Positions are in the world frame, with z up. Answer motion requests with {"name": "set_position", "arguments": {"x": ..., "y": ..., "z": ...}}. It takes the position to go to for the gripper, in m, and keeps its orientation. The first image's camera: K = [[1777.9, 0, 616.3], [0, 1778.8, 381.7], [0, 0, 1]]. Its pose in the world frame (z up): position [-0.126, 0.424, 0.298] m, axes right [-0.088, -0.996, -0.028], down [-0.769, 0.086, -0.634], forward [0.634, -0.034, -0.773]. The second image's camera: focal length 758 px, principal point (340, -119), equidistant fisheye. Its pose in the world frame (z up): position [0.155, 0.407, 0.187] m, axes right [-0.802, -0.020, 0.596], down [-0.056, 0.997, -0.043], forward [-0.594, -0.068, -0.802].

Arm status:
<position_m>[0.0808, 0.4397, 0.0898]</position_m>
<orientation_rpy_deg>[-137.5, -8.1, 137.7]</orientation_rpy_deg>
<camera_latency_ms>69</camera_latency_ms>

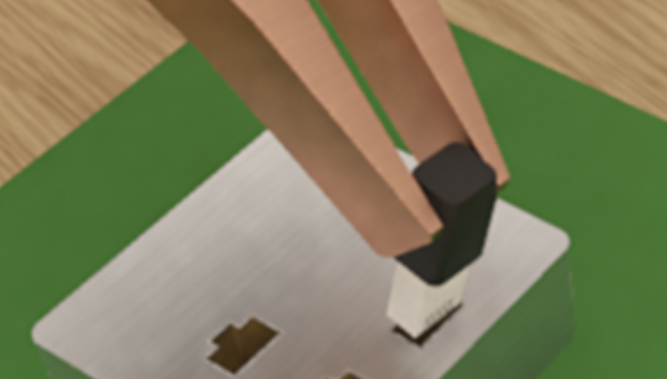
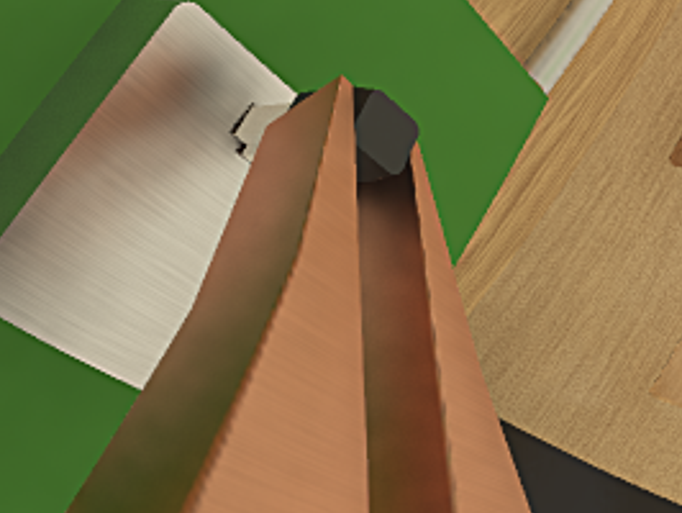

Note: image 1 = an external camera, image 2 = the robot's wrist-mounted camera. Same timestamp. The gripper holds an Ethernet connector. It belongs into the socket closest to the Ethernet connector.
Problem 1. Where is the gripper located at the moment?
[0.0808, 0.4397, 0.0898]
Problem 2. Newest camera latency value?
69 ms
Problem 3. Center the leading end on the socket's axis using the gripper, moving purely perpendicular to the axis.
{"name": "set_position", "arguments": {"x": 0.0803, "y": 0.4392, "z": 0.0898}}
